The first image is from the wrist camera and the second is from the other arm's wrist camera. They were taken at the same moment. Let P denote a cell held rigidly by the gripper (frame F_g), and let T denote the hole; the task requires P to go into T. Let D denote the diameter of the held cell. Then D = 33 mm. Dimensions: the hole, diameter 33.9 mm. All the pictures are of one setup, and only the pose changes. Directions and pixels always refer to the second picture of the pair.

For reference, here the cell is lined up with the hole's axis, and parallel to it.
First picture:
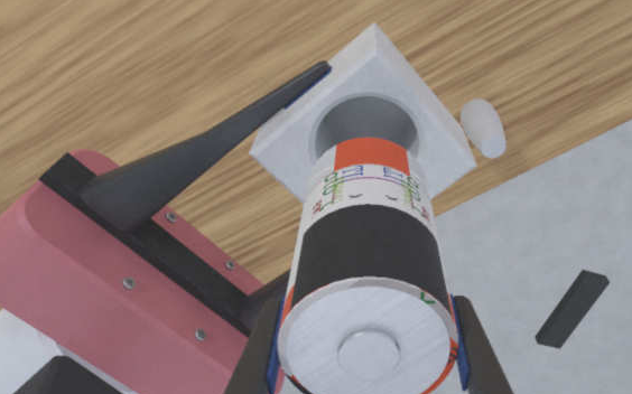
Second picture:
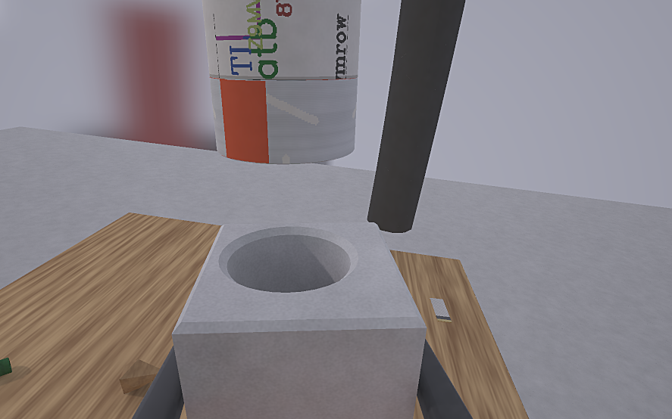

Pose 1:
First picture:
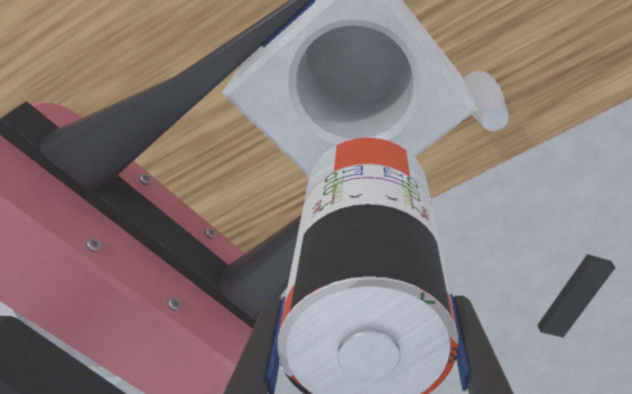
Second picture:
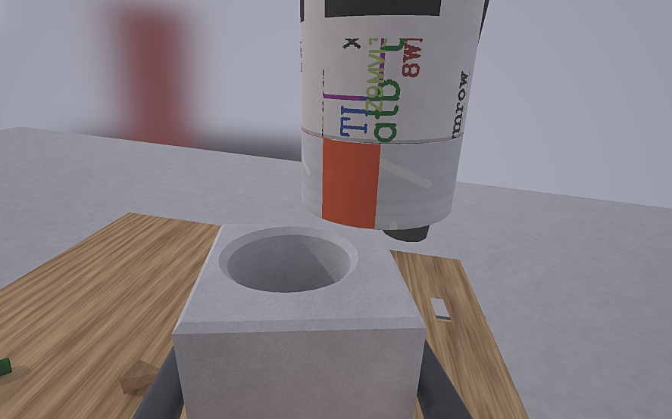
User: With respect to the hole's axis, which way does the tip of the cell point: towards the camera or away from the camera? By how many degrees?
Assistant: 0°

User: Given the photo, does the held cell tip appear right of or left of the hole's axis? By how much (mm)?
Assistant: 21.0 mm right

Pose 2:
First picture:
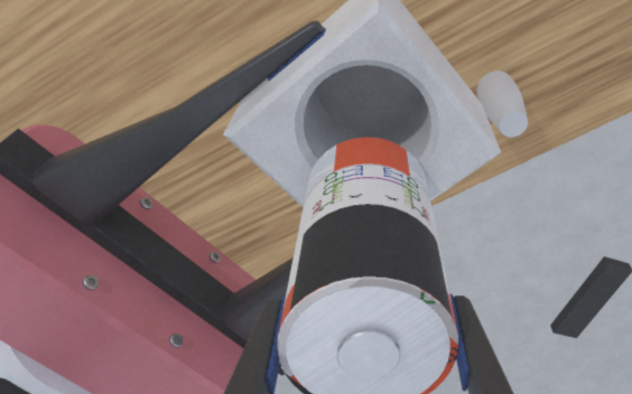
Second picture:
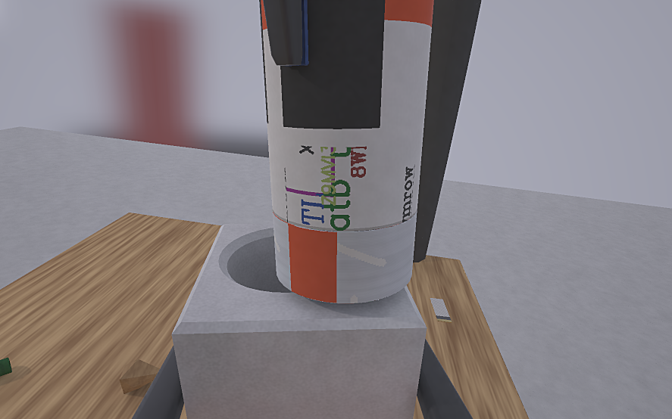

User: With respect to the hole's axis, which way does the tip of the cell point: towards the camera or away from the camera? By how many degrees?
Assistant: 3° towards

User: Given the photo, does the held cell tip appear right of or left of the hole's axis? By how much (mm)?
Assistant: 14.1 mm right
